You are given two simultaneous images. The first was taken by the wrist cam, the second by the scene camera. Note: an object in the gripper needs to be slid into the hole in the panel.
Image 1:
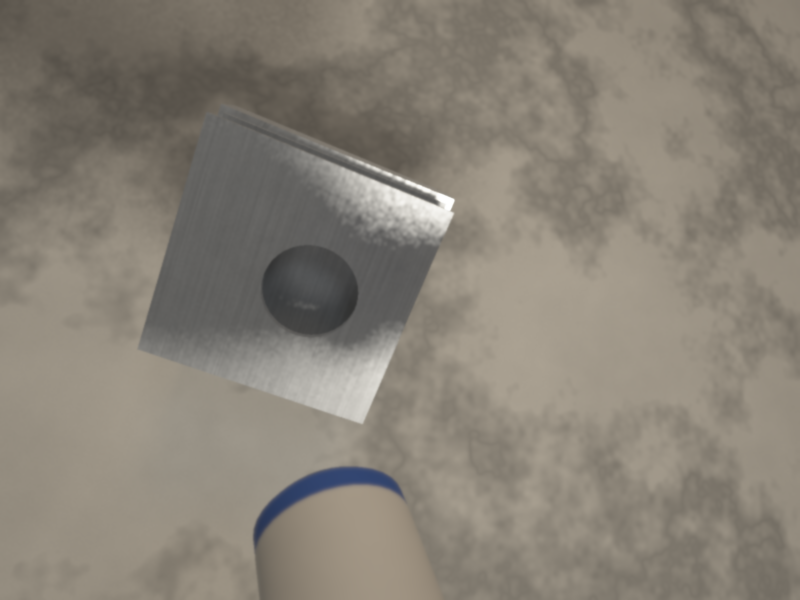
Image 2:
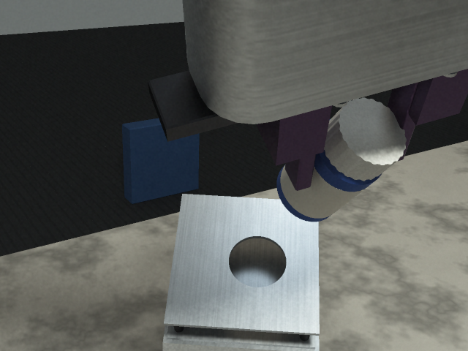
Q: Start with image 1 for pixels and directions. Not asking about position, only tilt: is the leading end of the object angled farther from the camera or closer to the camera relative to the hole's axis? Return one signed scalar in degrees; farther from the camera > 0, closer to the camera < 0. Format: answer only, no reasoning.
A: -11
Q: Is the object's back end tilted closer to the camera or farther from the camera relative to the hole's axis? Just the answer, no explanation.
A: farther
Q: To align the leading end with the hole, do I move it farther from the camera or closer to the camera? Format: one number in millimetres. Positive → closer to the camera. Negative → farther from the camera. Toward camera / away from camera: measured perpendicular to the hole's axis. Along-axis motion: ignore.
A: 13
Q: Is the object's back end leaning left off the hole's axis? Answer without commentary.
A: no
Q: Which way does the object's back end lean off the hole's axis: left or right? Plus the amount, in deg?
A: 19° right
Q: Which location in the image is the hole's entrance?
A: [309, 292]
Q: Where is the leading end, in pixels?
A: [328, 511]
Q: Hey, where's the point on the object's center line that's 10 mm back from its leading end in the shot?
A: [341, 561]
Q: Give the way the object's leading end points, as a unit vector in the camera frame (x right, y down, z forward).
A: [-0.32, -0.52, 0.79]
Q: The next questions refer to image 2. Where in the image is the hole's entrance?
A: [257, 261]
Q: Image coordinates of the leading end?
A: [305, 192]
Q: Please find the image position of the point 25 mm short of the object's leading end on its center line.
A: [335, 165]
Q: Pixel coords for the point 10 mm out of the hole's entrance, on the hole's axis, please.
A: [258, 251]
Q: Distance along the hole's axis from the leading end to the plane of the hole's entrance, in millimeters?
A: 79 mm
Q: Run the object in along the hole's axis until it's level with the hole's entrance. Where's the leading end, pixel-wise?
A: [290, 282]
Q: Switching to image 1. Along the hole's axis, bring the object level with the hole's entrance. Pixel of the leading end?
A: [350, 342]
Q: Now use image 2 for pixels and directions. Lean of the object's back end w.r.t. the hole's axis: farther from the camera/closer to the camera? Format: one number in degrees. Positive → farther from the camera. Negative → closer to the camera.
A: -7
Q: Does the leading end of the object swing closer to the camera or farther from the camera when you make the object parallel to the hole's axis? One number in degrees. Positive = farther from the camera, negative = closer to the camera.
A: -7
